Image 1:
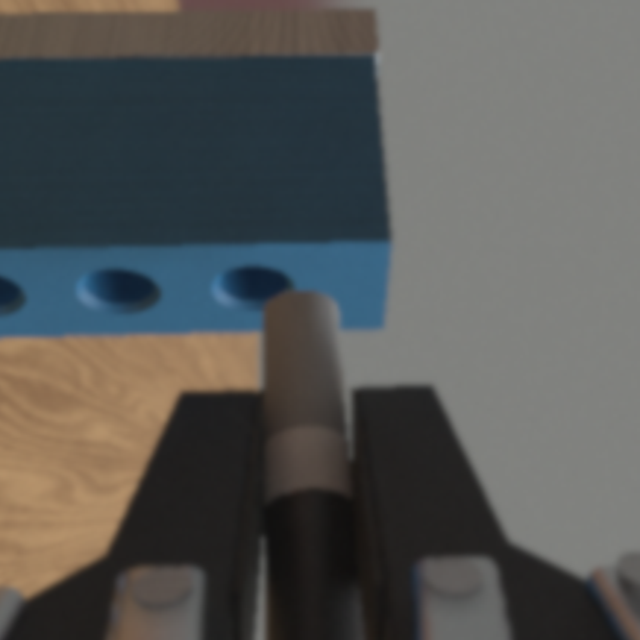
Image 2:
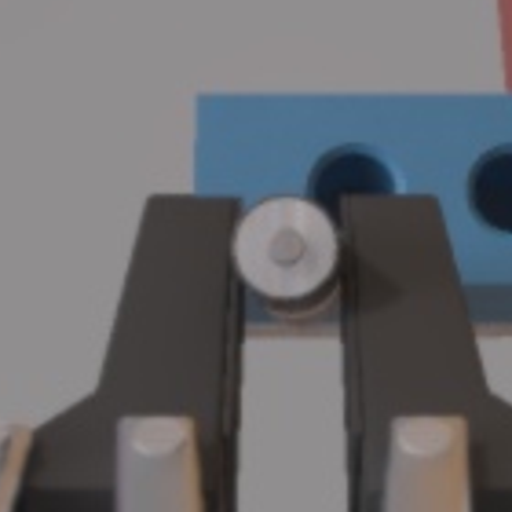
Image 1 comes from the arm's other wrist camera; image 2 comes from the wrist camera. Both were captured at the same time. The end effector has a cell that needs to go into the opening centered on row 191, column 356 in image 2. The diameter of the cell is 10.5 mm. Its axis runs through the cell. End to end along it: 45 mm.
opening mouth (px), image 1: (253, 289)
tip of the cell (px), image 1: (300, 311)
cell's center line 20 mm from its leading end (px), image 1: (306, 454)
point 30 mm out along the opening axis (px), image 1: (245, 491)
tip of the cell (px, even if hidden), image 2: (299, 283)
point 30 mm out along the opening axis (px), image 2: (366, 134)
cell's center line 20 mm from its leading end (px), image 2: (294, 269)
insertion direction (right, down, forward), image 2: [0.00, 0.22, 0.98]
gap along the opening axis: 12.1 mm
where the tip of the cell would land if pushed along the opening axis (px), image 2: (299, 298)
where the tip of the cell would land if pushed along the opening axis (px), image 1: (300, 236)
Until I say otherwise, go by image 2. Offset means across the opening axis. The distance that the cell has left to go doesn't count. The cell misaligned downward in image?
Yes
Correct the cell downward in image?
No
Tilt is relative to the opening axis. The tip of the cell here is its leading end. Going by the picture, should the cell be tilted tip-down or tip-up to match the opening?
tip-down
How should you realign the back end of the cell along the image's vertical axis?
Tilt it up
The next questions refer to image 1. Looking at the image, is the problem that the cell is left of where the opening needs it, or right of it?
It's right of it.
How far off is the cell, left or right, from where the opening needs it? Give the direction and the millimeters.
6.9 mm right
